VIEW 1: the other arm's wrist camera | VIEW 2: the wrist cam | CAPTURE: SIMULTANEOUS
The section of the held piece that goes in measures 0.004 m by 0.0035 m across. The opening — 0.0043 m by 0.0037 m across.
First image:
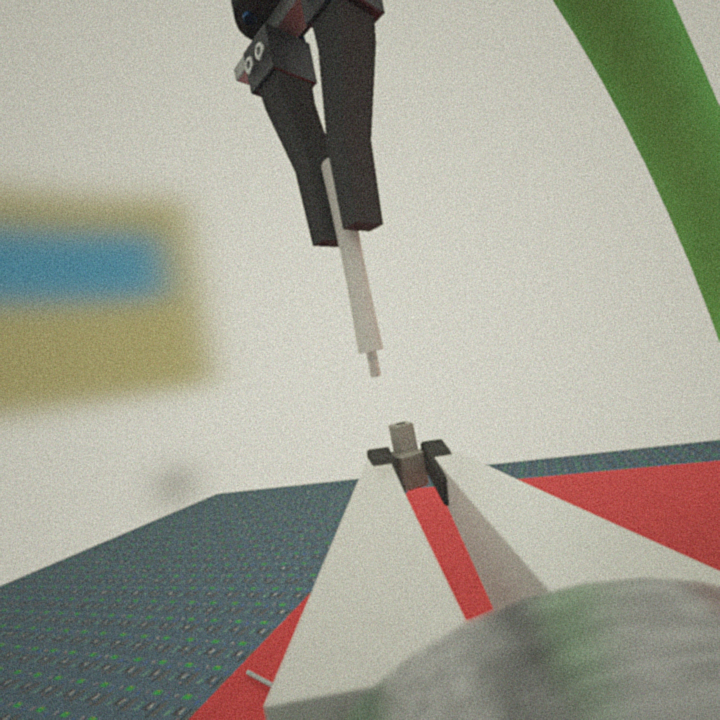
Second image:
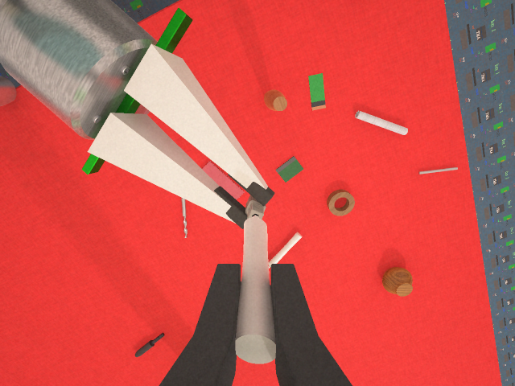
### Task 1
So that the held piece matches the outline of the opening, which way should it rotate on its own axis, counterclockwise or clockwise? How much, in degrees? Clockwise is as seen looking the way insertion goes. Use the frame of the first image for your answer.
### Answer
Hard to tell from this view: somewhere between 30 degrees clockwise and 5 degrees counterclockwise. I'd look again from closer, or from another side.
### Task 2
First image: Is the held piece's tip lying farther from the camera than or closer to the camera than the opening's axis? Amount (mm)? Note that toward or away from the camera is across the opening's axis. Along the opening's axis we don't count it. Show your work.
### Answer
The first image: leading end at (376, 376), opening at (400, 423)
The second image: leading end at (255, 218), opening at (255, 217)
Let g be the gap along the axis, d the offset away from the first image's camera, and s the offset to the right in the first image
s ≈ -5.6 mm
In the first image it looks 18.1 mm out along the axis: 0.98 g + 0.18 d = 18.1
In the second image it looks 0.0 mm across the axis (right is positive): 0.7 d - 0.71 s = 0.0
Solving: g = 19.5 mm, d = -5.7 mm
So: closer, 5.7 mm
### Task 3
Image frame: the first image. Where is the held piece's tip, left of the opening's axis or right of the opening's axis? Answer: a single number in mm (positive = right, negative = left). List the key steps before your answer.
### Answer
Leading end at (376, 376), opening at (400, 423)
Gap along the axis ≈ 19.4 mm
Pushed straight in, it lands at (386, 429)
Its miss has a component of 15.0 px left
Scale that way ≈ 2.69 px/mm
Offset = 15.0 / 2.69 = 5.6 mm
So: -5.6
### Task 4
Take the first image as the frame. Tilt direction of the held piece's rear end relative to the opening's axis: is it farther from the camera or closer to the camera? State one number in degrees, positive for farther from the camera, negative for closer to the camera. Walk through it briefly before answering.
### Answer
Leading end at (376, 376)
50 mm back along its center line: (349, 242)
If it were straight, that would be at (349, 242)
The difference has a component of 0.0 px farther from the camera
At about 0.76 px/mm, that's 0.0 / 0.76 = 0.0 mm
Its rear end leans asin(0.0 / 50) = 0° that way
So: 0
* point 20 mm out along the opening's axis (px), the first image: (390, 371)
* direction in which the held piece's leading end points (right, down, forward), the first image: [0.19, 0.98, 0.01]
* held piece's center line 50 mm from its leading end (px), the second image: (255, 278)
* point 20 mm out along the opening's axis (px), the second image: (255, 232)
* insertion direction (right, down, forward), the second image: [0.00, -0.33, 0.94]
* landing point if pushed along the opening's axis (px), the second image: (255, 204)
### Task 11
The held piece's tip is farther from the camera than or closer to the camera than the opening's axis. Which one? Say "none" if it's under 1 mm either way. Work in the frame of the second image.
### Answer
closer
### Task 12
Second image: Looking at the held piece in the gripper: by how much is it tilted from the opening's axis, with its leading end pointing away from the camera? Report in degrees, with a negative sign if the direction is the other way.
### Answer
0
